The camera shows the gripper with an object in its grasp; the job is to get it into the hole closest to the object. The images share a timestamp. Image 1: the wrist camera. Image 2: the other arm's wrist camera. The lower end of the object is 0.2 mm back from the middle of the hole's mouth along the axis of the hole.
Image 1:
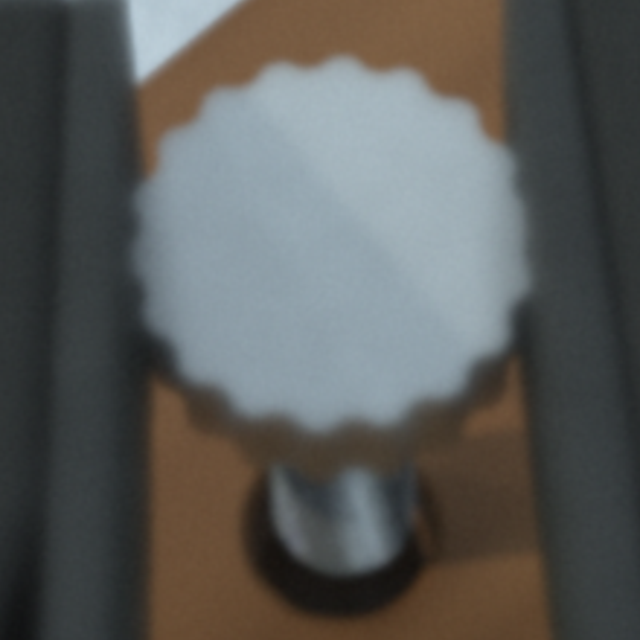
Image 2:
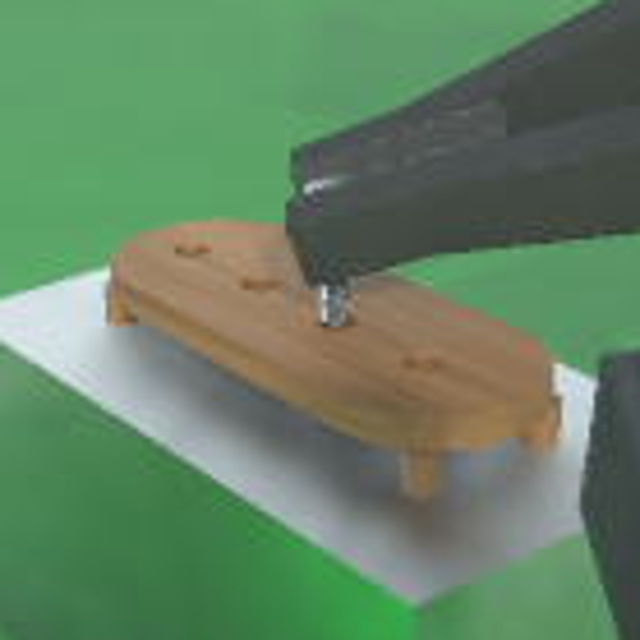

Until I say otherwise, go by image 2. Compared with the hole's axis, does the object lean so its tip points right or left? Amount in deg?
left, 1°
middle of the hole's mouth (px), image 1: (341, 528)
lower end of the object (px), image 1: (344, 511)
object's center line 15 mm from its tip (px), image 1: (334, 305)
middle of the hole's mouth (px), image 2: (336, 320)
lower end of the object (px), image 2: (333, 319)
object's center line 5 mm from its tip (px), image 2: (335, 286)
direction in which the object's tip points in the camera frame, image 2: [0.03, 0.88, 0.48]
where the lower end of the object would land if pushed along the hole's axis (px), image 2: (333, 320)
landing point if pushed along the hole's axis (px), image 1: (344, 514)

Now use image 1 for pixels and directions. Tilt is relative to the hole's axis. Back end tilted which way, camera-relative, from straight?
Toward the camera.

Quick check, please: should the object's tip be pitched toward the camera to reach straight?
Yes

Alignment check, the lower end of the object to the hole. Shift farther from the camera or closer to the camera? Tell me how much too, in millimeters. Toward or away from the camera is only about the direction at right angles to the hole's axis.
0 mm

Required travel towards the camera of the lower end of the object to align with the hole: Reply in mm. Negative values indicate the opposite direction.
0
